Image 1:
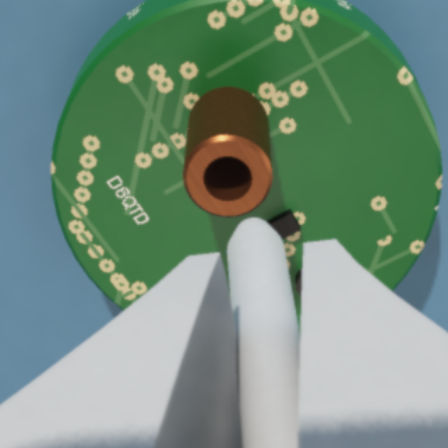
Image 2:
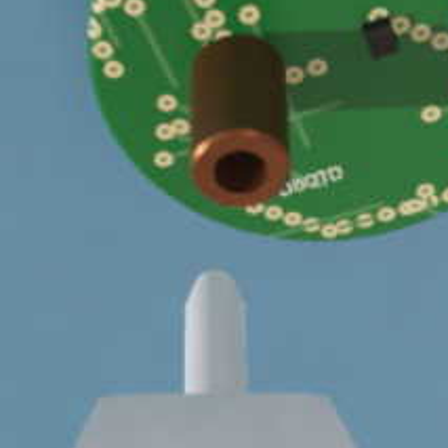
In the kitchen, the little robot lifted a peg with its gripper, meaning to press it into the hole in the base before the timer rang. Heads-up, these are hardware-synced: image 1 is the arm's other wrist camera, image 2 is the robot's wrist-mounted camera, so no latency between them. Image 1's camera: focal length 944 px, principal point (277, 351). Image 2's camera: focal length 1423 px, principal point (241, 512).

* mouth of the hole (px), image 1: (227, 179)
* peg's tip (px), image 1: (253, 234)
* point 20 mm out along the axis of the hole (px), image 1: (226, 282)
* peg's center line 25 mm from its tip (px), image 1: (277, 419)
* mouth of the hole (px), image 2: (240, 172)
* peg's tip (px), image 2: (215, 284)
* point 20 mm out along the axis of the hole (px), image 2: (244, 336)
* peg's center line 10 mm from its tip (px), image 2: (216, 372)
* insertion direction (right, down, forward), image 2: [-0.02, -0.81, 0.58]
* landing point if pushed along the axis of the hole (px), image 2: (213, 148)
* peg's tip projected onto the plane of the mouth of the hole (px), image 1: (250, 153)
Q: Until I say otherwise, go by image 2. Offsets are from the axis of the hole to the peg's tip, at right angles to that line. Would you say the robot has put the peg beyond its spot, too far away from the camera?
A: No
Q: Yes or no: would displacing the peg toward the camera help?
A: No
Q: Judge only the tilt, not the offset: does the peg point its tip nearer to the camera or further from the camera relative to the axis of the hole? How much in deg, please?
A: further, 3 degrees
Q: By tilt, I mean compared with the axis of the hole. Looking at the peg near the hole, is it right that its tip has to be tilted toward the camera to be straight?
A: Yes
